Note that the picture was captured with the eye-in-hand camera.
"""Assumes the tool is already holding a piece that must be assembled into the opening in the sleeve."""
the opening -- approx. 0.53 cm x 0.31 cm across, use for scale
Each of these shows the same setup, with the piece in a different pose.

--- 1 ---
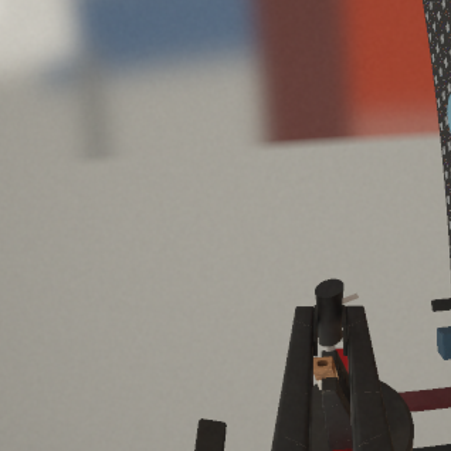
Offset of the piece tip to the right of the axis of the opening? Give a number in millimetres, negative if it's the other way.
+5
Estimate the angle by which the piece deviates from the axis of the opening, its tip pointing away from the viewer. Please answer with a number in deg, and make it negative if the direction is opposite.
+5
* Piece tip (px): [330, 348]
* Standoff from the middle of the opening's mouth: 12 mm

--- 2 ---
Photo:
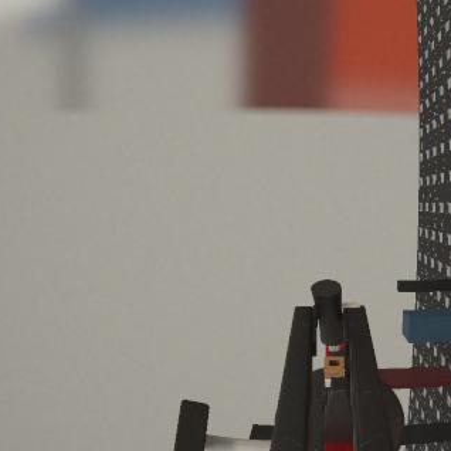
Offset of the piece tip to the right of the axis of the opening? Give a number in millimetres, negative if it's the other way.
0
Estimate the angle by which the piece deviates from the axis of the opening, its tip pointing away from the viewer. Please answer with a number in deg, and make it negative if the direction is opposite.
0
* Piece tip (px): [334, 348]
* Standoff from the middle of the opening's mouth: 8 mm

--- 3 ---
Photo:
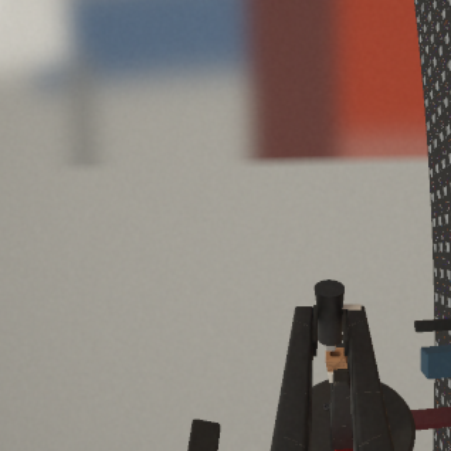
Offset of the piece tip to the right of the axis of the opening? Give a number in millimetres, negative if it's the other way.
-2
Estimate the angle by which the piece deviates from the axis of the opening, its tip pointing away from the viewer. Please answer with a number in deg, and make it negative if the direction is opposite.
+7
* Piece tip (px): [330, 348]
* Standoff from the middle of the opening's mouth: 8 mm

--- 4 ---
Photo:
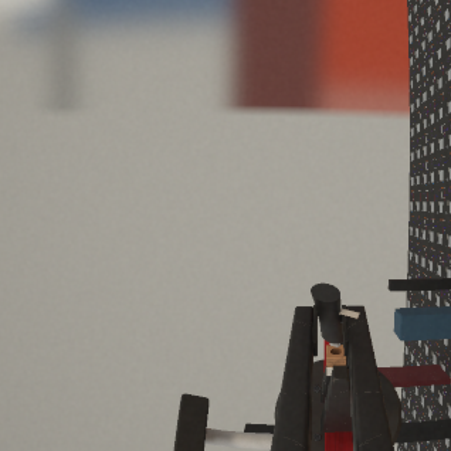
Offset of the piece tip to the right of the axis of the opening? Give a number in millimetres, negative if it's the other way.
0
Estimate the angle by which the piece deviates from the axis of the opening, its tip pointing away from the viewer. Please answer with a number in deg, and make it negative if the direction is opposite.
+5
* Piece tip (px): [335, 344]
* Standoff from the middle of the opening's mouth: 12 mm

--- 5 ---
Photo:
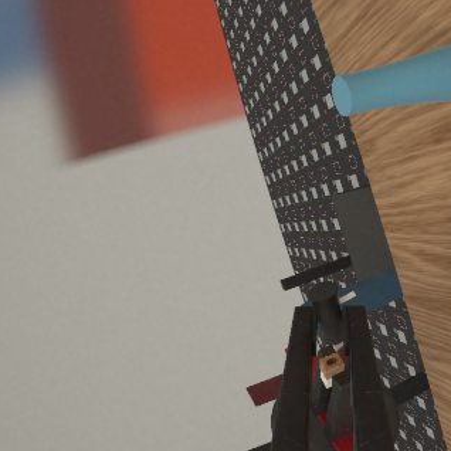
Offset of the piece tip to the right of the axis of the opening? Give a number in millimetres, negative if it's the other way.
+3
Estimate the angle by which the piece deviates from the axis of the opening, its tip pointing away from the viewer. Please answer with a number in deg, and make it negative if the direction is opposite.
+3
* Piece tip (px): [338, 345]
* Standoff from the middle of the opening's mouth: 12 mm

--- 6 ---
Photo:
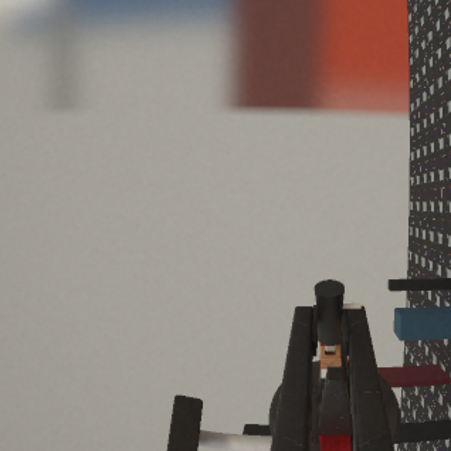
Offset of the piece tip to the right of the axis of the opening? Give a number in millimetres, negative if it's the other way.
0
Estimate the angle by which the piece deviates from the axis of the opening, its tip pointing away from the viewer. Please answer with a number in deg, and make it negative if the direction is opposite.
0
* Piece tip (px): [330, 348]
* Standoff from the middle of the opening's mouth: 4 mm

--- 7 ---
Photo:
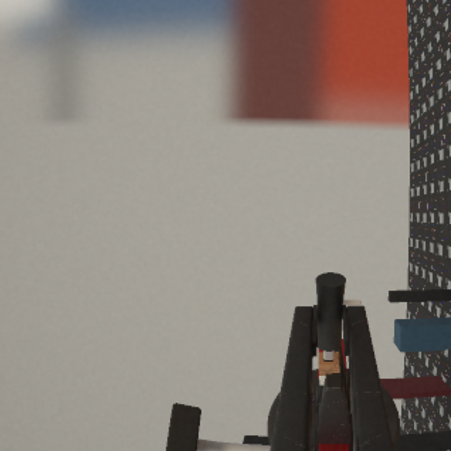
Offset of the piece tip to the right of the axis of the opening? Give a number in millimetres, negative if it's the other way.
0
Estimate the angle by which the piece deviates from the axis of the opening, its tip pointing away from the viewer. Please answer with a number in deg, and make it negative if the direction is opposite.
-8
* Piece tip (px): [328, 357]
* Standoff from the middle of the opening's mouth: 4 mm

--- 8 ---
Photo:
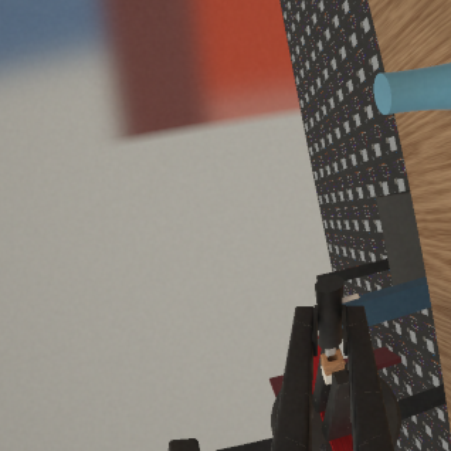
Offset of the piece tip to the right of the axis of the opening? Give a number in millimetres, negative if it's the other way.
-1
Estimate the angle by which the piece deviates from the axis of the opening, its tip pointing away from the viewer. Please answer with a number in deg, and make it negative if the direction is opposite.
-5
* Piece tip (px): [330, 353]
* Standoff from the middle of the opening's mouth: 8 mm
